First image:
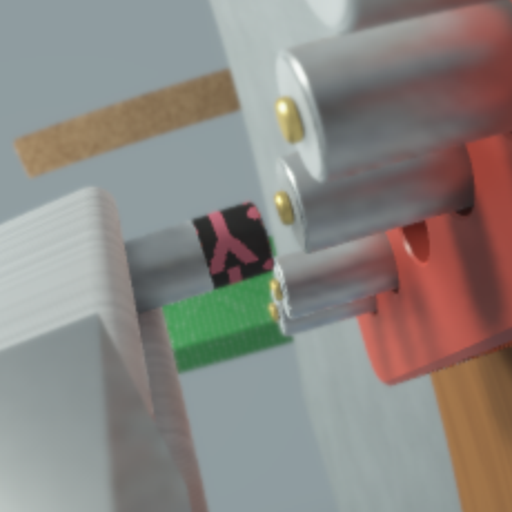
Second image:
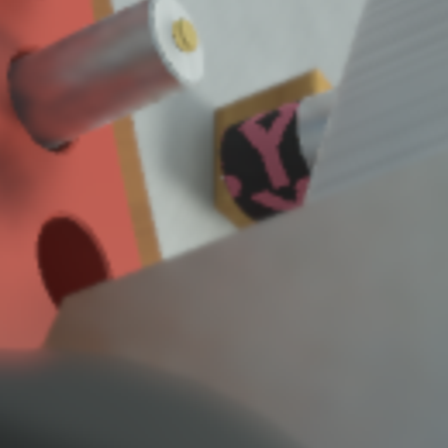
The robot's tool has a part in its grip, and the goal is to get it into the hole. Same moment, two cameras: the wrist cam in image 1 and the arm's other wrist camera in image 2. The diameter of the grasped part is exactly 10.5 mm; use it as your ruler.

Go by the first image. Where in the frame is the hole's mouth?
(409, 220)
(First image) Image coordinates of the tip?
(263, 235)
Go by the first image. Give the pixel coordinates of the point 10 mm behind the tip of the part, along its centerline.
(197, 256)
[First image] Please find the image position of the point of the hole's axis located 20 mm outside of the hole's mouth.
(272, 260)
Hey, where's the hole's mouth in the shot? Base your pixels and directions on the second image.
(77, 270)
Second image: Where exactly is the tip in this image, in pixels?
(244, 174)
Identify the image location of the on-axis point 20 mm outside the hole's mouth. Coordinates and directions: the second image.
(234, 213)
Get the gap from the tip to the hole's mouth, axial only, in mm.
19.7
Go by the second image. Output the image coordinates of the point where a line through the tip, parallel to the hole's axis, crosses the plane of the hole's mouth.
(95, 230)
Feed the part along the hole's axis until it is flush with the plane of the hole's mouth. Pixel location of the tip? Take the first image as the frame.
(390, 198)
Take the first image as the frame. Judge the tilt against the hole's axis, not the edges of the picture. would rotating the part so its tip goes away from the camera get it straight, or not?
no
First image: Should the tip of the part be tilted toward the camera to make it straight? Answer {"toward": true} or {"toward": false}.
{"toward": true}
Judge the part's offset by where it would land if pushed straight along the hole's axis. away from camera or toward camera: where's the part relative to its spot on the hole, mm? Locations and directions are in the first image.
away from camera, 5.9 mm
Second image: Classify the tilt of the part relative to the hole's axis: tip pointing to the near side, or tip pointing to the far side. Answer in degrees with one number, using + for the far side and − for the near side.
3
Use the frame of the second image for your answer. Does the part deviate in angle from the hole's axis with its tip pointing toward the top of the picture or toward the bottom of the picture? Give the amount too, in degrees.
2° up
